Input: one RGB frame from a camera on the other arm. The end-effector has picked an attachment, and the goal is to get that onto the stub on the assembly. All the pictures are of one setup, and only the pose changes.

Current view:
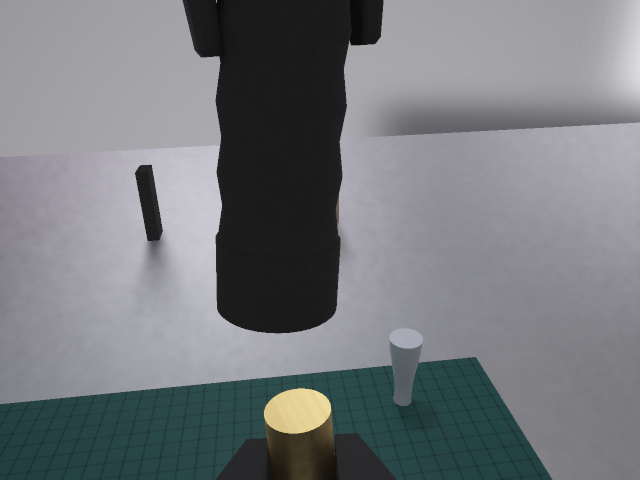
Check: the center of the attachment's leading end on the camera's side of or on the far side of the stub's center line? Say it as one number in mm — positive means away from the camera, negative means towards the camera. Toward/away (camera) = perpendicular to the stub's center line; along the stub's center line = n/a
-1.5

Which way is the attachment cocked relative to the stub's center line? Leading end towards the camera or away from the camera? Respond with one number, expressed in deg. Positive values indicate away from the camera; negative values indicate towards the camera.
-2.0

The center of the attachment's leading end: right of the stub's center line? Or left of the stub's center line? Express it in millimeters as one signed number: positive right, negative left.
-1.7
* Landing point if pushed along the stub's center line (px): (289, 415)
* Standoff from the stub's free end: 24.4 mm

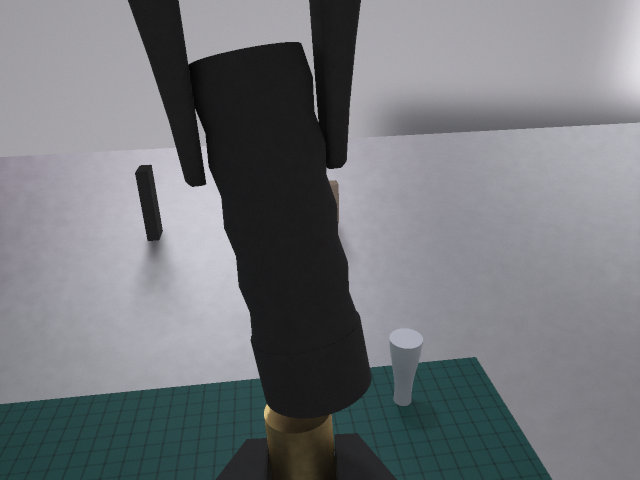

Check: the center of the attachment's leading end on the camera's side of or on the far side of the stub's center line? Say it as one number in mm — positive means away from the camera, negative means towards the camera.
+0.6

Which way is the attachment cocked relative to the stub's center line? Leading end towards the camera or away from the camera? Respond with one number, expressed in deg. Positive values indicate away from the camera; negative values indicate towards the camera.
-6.2

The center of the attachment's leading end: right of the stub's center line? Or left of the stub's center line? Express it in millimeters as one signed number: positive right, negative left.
+4.5
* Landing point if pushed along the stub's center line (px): (320, 405)
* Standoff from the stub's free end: 4.6 mm

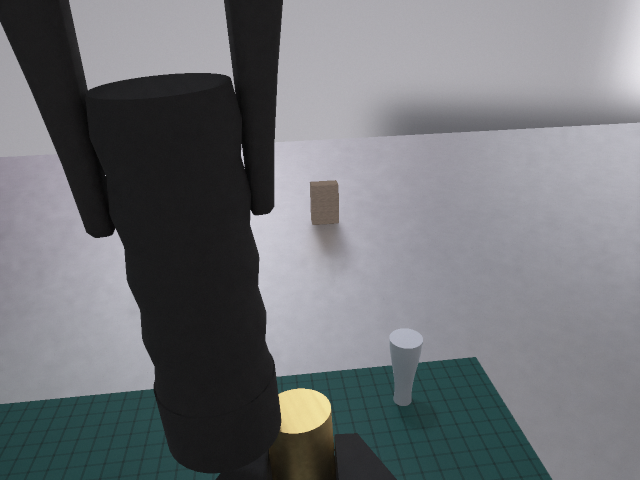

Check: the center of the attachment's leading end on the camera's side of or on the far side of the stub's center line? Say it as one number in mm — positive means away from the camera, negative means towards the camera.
-2.8

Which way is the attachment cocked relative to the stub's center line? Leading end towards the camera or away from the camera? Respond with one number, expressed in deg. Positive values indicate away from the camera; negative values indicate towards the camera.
+5.6

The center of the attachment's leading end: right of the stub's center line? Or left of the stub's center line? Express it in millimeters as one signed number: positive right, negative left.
-14.1
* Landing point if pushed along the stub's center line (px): (226, 432)
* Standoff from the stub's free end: 1.4 mm

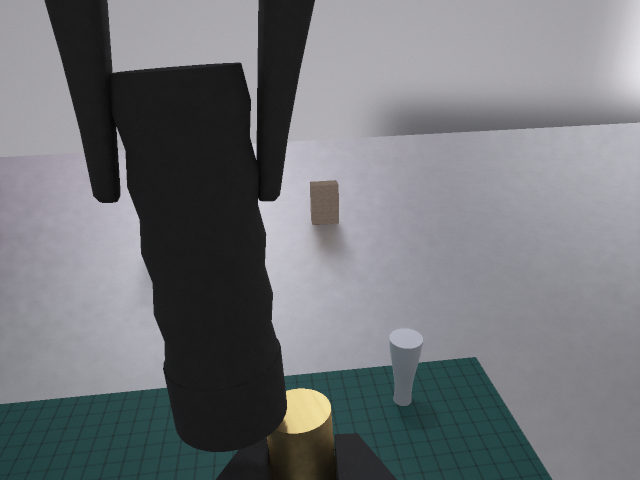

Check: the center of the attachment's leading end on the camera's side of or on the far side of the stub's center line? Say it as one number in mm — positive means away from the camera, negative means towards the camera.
-0.9

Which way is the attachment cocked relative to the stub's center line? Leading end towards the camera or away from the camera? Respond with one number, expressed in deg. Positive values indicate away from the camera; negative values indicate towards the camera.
0.0

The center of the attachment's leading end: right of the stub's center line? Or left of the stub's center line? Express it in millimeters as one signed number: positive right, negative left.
-12.6
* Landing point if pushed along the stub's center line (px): (234, 424)
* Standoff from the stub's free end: 2.9 mm

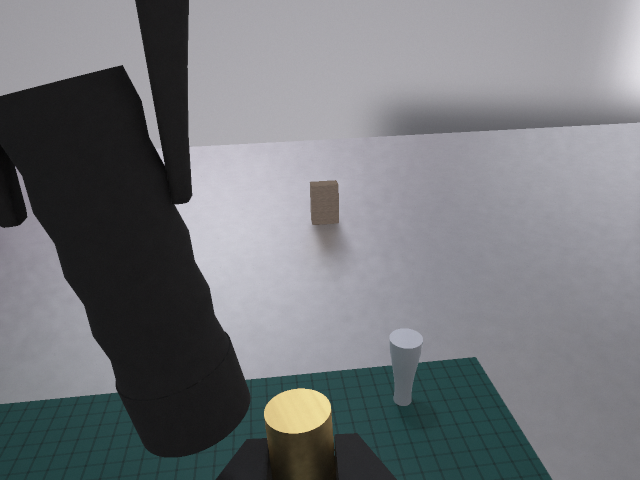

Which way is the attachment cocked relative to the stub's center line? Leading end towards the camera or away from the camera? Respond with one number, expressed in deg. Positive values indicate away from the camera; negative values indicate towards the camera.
0.0

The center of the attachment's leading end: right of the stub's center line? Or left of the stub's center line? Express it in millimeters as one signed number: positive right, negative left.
-19.2
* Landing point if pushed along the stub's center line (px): (199, 427)
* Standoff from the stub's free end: 3.1 mm
